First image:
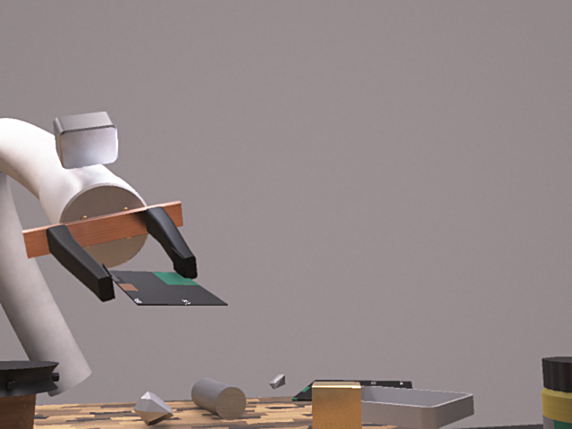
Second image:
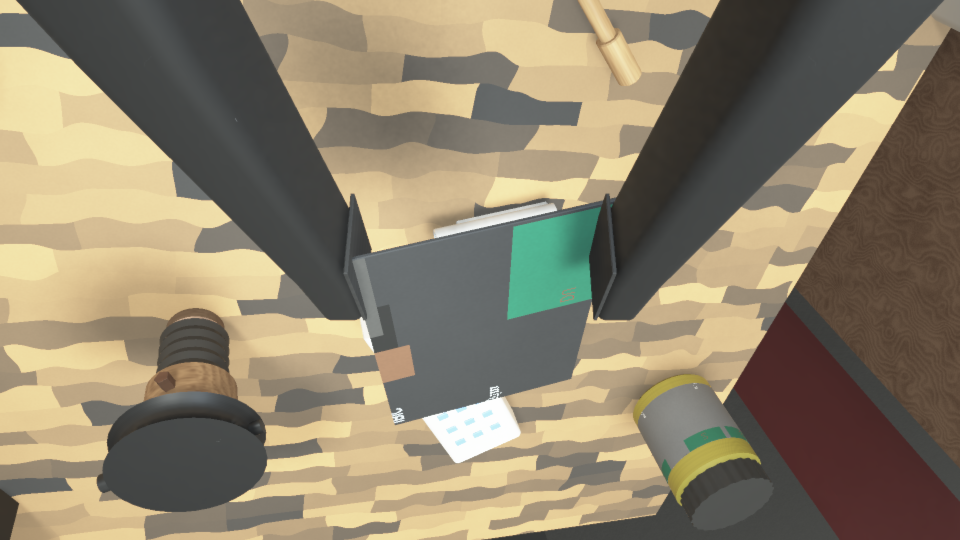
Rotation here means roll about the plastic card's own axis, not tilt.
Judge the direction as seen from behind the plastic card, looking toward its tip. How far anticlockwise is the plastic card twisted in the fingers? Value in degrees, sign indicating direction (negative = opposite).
16

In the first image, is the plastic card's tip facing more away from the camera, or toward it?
Toward
